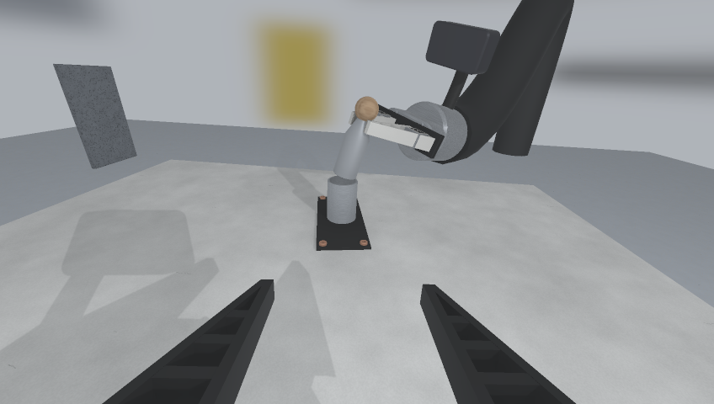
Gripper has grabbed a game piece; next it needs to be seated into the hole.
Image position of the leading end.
(344, 174)
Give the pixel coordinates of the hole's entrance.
(342, 180)
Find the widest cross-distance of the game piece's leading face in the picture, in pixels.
23 px
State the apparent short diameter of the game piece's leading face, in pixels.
8 px
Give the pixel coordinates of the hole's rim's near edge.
(342, 185)
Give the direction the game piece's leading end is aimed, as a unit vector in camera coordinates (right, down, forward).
[-0.31, 0.84, 0.45]
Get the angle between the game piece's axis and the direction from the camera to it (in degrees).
69°
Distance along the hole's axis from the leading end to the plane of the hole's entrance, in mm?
4 mm
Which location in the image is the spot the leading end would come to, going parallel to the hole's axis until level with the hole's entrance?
(344, 178)
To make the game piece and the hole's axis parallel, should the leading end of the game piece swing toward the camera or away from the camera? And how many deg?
toward, 3°
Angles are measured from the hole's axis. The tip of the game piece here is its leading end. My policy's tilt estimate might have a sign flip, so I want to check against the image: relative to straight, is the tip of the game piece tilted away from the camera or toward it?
The tip is tilted away from the camera.
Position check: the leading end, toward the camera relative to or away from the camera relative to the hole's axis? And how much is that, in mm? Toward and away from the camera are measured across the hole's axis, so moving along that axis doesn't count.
Can't tell exactly from this view: probably between 0 mm and 11 mm away. I'd look again from closer, or from another side.
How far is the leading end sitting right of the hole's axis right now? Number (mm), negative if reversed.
2
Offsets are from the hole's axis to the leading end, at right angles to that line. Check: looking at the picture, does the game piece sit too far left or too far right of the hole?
Too far right
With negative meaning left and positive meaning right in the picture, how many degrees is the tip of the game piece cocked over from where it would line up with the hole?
-16°
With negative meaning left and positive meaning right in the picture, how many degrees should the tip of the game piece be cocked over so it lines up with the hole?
16°
